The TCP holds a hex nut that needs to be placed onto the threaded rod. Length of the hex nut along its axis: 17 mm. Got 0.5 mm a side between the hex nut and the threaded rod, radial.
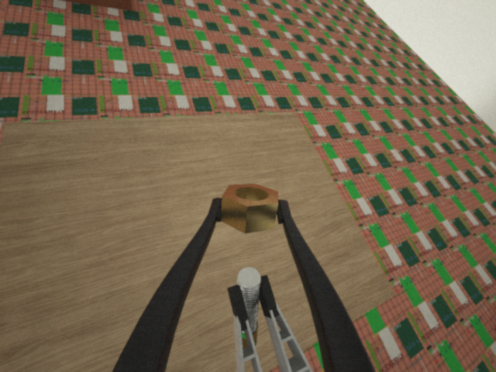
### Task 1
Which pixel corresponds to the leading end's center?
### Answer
[249, 218]
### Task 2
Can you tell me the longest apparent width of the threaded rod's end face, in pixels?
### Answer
22
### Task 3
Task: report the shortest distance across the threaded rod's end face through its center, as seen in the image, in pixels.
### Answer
20
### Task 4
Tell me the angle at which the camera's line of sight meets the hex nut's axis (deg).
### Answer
61
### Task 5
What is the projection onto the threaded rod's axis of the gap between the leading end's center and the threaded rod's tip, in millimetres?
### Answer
66.7
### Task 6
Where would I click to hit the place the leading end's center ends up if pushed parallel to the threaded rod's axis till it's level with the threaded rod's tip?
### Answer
[247, 281]
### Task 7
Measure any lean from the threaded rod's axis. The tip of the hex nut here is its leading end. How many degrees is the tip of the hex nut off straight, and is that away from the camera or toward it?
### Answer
11°, toward the camera
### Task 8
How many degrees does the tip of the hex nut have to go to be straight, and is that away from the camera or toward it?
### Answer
11°, away from the camera
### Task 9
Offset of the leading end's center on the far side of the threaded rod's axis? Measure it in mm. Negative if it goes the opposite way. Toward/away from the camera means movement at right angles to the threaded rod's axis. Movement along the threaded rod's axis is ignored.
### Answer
-4.7
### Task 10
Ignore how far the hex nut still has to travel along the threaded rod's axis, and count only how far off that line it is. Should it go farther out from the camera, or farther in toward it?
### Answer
Farther out from the camera, 4.7 mm.
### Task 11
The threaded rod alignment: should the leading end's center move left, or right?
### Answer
Right
